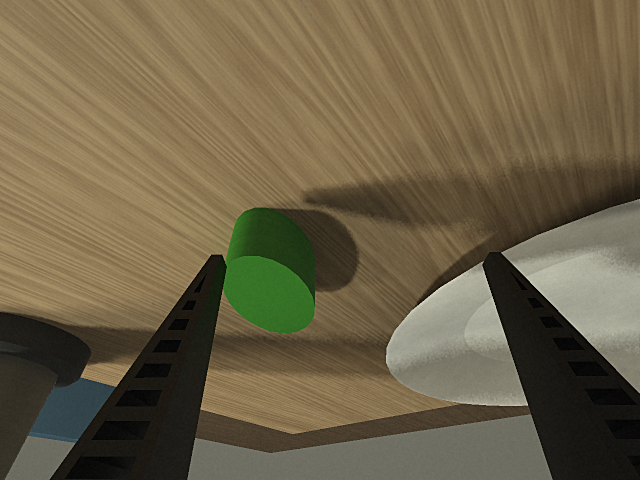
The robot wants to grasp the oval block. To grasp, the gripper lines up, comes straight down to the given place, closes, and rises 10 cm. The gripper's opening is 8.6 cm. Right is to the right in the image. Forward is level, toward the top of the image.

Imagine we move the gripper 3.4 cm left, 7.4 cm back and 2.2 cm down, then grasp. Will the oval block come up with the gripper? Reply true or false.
false

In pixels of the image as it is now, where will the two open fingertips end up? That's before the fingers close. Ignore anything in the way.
(200, 312) and (357, 311)

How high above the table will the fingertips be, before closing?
1.3 cm

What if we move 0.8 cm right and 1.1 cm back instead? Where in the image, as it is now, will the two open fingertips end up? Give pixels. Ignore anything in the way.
(253, 279) and (496, 277)

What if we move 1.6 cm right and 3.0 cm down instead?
(281, 202) and (501, 199)

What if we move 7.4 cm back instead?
(257, 352) and (428, 352)

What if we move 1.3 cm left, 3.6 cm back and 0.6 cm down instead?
(214, 302) and (417, 301)

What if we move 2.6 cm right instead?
(302, 260) and (563, 258)
